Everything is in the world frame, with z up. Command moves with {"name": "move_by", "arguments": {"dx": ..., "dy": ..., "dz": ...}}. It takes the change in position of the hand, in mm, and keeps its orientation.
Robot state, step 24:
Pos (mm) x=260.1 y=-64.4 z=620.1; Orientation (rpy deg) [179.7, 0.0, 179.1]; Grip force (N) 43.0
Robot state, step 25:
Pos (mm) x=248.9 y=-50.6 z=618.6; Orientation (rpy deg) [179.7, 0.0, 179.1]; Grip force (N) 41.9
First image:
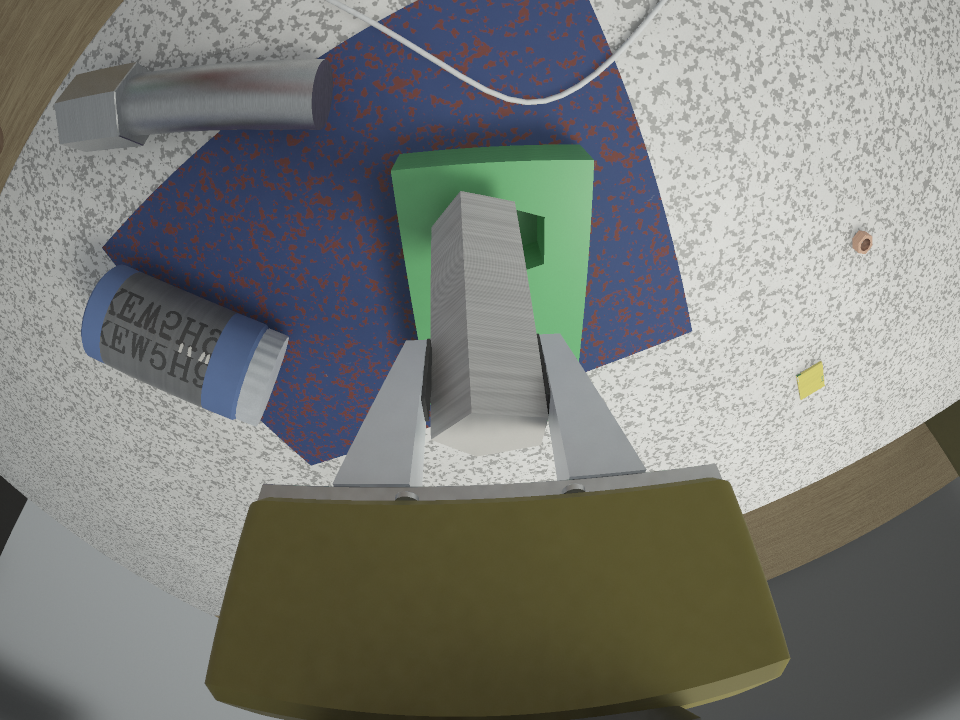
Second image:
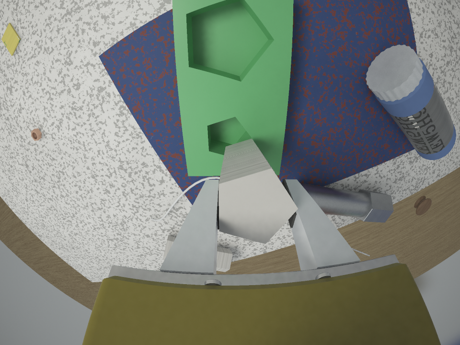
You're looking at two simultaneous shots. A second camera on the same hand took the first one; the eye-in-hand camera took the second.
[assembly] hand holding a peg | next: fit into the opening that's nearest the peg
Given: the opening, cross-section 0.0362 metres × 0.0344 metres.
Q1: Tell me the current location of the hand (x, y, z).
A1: x=248.9 y=-50.6 z=618.6

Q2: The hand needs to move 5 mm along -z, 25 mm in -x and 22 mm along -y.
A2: {"name": "move_by", "arguments": {"dx": -25.0, "dy": -22.0, "dz": -5.0}}
